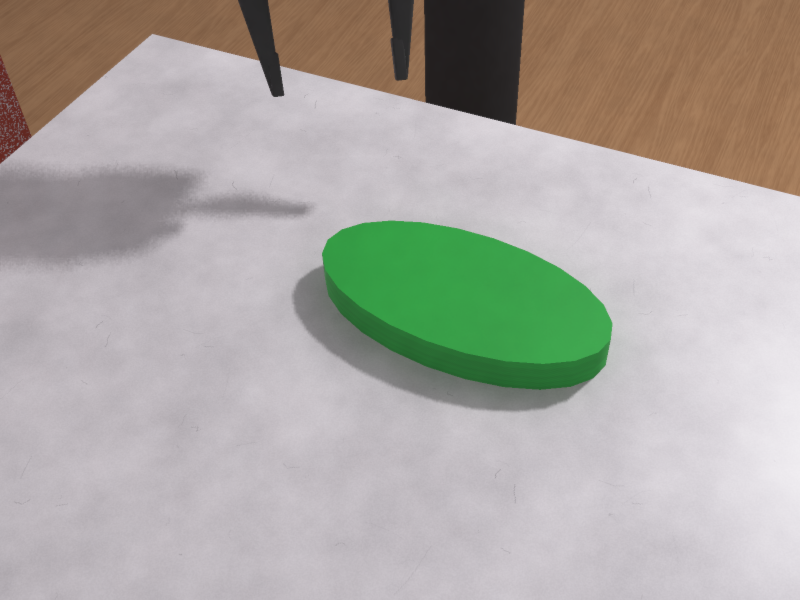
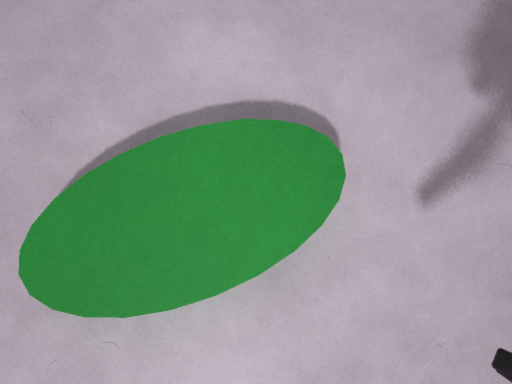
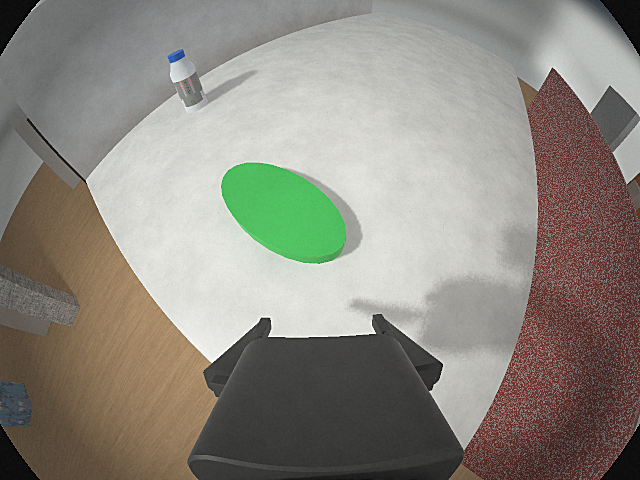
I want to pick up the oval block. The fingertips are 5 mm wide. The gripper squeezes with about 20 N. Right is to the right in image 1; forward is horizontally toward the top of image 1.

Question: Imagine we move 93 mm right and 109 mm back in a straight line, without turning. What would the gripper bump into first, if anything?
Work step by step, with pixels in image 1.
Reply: Path of the gripper's tip: [340, 87] to [521, 211]
Height above the table: 69 mm to 69 mm
Nothing is in the way.
Answer: Nothing
